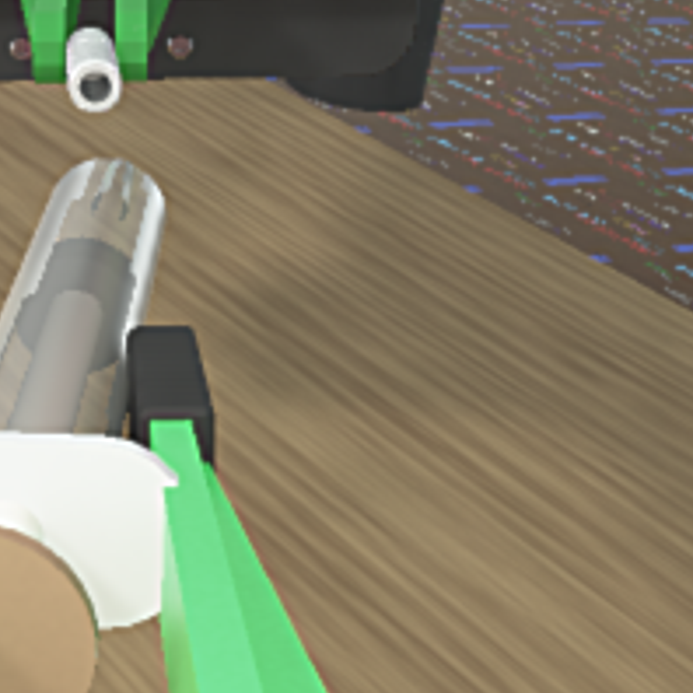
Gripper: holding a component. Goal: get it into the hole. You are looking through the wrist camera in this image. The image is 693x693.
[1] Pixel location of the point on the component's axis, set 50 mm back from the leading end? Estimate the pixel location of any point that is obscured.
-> (75, 316)
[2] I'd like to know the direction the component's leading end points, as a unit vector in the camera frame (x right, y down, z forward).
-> [0.13, -0.33, 0.93]
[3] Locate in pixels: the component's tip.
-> (120, 171)
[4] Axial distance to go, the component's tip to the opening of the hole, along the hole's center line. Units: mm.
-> Unclear from nearly end-on: about 18 to 44 mm. A side view would help.
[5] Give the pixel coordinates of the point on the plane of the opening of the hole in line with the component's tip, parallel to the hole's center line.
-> (108, 106)
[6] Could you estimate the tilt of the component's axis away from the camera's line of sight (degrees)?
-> 17°
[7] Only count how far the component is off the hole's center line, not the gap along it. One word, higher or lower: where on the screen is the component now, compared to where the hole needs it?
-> lower
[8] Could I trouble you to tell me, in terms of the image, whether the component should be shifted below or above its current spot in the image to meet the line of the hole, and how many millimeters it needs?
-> Above, 2.7 mm
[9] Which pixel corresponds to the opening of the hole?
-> (95, 87)
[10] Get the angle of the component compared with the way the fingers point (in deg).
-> 8°
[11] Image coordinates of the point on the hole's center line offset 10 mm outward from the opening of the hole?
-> (98, 103)
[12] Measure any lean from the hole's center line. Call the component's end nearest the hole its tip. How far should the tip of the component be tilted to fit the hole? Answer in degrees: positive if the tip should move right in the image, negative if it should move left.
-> -8°
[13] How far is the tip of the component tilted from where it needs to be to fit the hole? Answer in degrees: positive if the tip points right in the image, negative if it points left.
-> +8°
